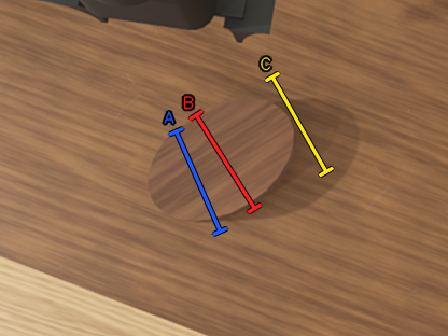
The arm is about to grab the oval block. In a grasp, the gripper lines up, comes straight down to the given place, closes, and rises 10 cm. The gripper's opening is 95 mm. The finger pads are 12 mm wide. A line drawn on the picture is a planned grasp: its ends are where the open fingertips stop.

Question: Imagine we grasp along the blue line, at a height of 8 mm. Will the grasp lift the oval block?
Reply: Yes
